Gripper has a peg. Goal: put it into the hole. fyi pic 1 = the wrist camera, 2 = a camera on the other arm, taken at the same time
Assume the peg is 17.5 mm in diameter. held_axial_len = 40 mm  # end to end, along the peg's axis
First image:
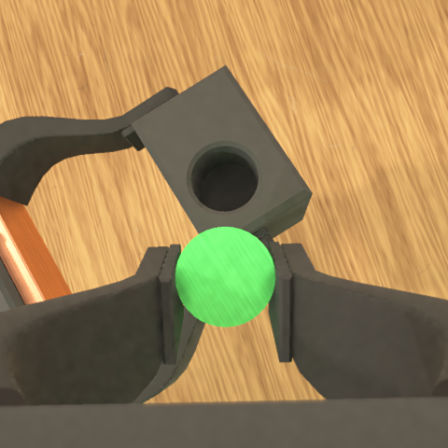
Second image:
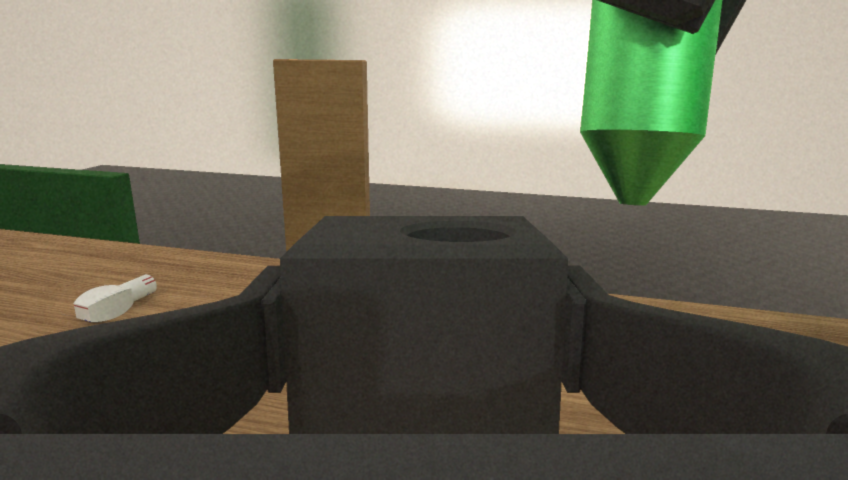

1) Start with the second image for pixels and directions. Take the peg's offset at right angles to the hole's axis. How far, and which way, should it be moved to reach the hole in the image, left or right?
27.9 mm left
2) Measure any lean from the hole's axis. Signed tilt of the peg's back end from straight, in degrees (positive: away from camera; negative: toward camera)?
+4°
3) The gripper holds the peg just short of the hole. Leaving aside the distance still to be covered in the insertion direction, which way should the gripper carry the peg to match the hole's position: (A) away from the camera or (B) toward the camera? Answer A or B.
A
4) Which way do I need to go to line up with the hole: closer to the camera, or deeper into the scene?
Deeper into the scene.
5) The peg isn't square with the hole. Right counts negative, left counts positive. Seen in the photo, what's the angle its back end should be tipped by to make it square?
2°
